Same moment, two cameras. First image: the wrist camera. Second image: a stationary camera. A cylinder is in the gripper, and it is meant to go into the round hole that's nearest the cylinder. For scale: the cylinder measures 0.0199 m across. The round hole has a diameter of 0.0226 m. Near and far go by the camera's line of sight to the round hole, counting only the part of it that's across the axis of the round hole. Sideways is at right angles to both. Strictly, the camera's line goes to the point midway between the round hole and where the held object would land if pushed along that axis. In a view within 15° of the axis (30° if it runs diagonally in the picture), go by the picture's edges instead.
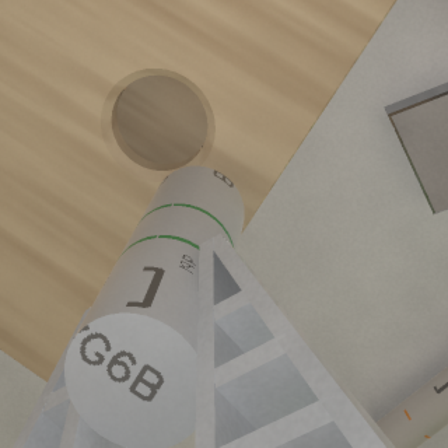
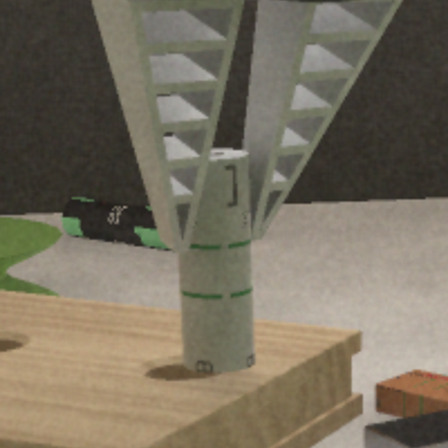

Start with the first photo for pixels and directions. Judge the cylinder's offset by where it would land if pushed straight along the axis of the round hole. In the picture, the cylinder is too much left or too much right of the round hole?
Too much right

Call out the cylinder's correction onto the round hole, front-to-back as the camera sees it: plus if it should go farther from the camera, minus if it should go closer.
-10.2 mm
